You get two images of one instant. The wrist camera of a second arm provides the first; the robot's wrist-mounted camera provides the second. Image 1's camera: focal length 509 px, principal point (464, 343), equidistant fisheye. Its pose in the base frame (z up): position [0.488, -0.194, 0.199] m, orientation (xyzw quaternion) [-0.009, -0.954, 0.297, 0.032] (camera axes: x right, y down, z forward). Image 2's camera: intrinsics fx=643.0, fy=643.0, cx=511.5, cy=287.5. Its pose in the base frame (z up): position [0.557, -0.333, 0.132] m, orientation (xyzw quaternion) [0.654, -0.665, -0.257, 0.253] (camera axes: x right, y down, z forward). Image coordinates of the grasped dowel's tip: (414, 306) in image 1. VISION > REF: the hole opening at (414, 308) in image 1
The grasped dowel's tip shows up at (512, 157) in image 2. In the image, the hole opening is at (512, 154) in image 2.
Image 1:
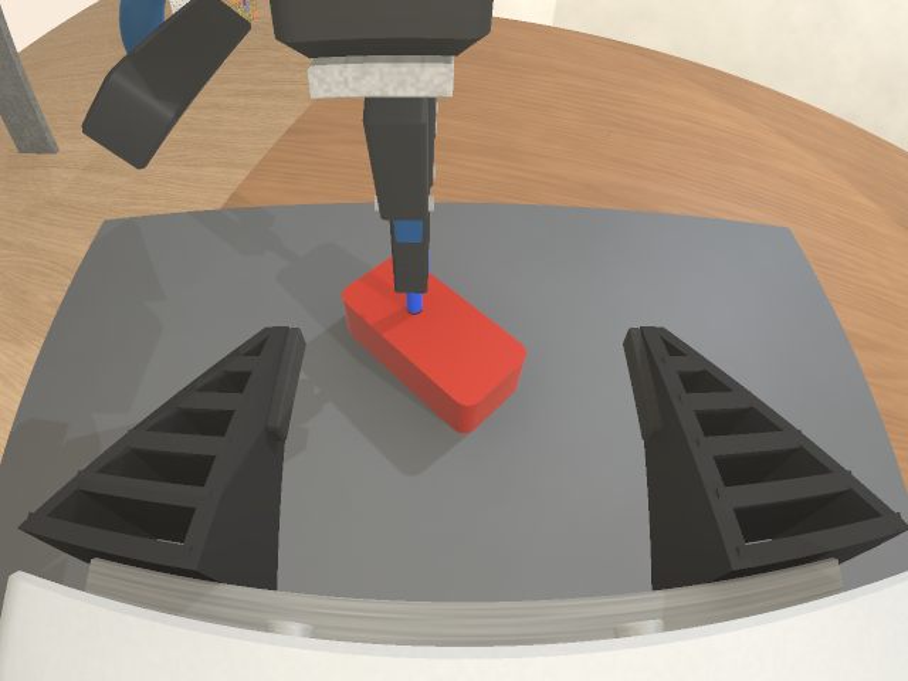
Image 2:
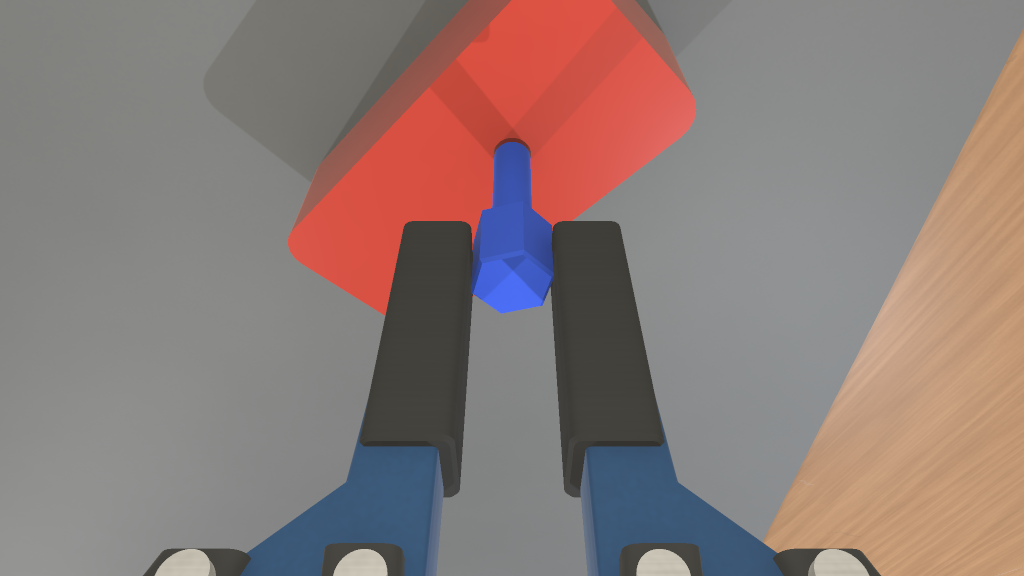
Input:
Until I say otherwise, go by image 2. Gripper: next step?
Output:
It's lined up and straight, so push it straight in.
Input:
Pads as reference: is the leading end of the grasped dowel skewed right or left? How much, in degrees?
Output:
0.1° right
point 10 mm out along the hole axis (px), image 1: (413, 293)
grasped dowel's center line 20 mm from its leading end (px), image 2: (512, 222)
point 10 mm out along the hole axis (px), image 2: (512, 184)
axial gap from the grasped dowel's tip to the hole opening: 1 mm
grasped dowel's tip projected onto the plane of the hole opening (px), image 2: (512, 155)
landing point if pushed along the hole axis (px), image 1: (414, 308)
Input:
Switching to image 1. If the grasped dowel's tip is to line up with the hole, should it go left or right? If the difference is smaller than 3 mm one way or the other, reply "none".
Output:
none
